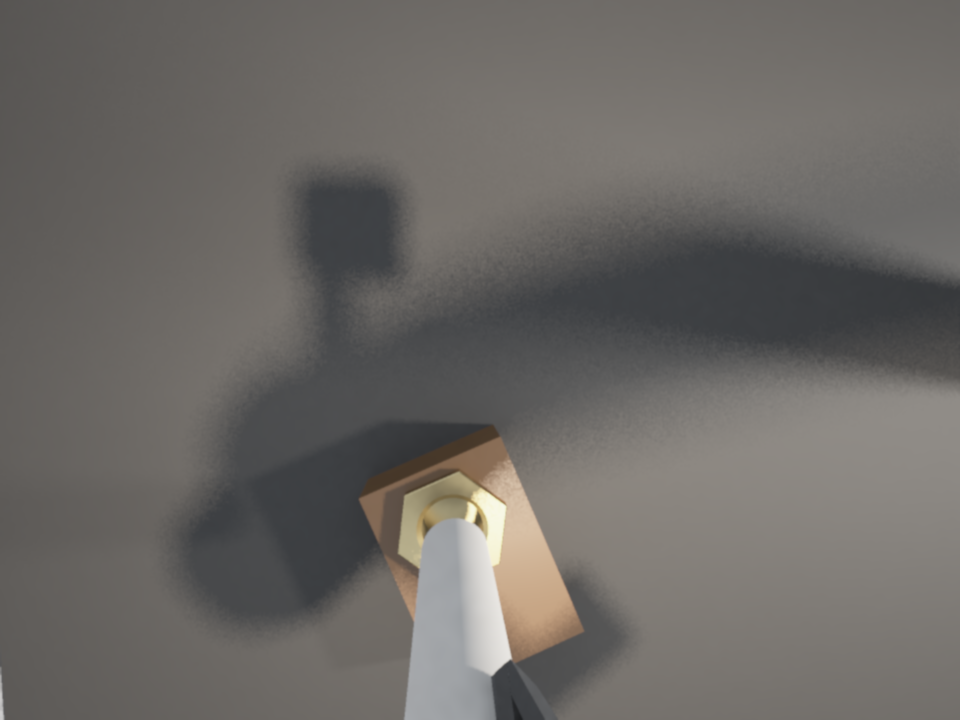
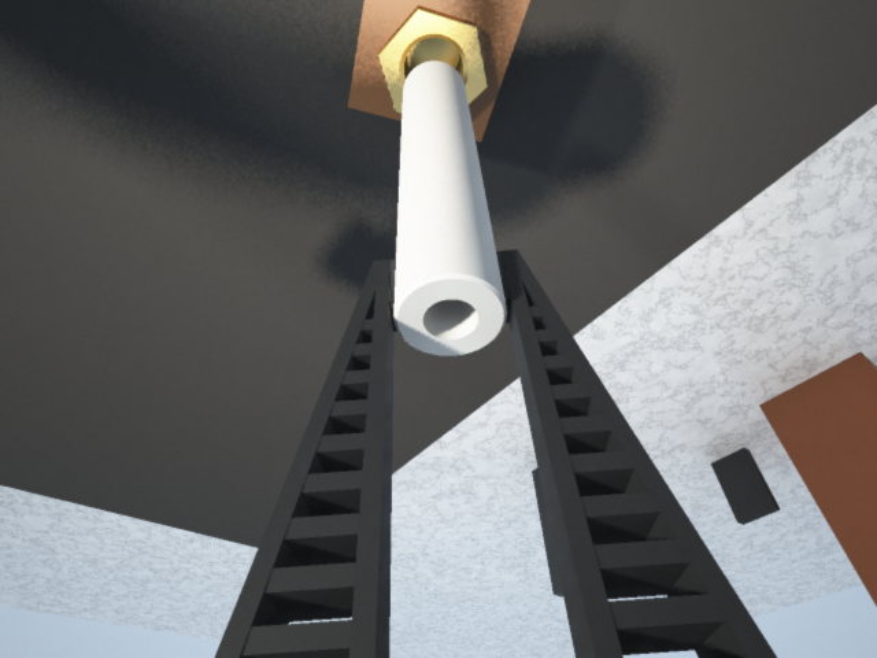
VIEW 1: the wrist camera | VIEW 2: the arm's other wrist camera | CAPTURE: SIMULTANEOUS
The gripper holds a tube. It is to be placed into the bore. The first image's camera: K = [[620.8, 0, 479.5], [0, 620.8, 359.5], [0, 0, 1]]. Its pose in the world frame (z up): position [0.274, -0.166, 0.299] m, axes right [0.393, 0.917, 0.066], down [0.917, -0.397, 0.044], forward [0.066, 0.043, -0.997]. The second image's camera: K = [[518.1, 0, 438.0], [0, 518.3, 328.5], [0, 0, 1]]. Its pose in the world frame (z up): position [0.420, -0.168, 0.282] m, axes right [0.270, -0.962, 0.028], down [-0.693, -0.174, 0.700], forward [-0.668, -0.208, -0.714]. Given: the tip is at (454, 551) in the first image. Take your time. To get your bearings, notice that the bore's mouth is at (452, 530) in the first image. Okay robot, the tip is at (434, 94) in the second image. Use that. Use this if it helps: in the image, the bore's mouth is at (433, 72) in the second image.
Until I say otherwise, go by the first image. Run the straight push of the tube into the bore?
Yes. It's lined up and straight, so slide it straight in.
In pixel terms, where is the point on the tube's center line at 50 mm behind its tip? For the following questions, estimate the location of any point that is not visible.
(458, 613)
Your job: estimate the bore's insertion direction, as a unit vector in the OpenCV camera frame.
[-0.07, -0.04, 1.00]
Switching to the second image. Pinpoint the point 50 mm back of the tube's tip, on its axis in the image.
(438, 155)
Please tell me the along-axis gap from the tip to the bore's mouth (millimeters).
24.9 mm
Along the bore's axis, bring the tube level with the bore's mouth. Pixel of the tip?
(433, 72)
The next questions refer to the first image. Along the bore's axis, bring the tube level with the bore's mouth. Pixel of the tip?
(453, 529)
